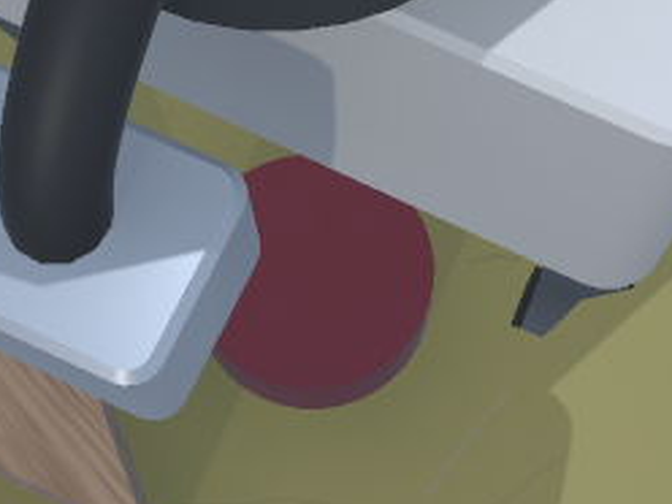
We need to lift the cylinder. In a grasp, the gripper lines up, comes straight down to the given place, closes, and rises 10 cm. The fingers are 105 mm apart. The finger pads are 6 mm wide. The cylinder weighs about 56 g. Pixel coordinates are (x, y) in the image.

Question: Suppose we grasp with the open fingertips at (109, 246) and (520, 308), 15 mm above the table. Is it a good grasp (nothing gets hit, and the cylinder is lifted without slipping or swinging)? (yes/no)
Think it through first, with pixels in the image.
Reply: Way in: clear.
The fingers overlap it by 6 mm from their tips.
Width at the pads: 60 mm
Once gripped, the pads press on it head-on.
Weight: about 56 g
Center of mass: (312, 282), 1 mm horizontally from the middle of where it's gripped
The pads can hold that.
Answer: yes
